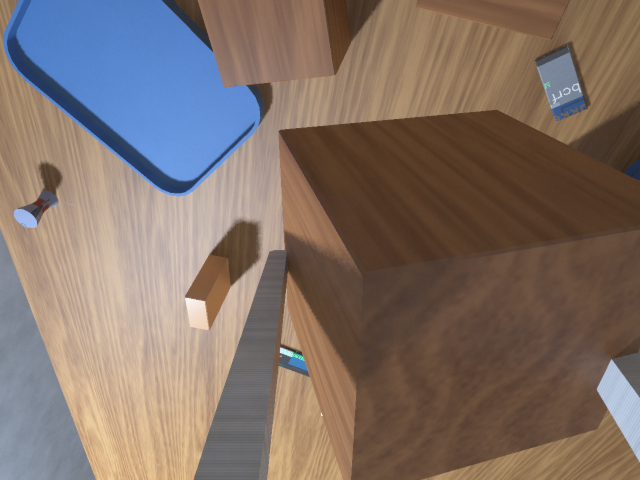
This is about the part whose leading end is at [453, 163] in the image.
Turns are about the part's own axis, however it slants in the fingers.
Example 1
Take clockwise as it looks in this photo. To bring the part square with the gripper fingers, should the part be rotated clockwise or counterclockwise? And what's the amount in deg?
Clockwise, 16°

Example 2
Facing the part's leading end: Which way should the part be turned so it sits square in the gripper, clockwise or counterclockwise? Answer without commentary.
Clockwise

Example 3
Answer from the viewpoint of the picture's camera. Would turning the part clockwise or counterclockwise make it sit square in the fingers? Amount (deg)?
Clockwise, 16°
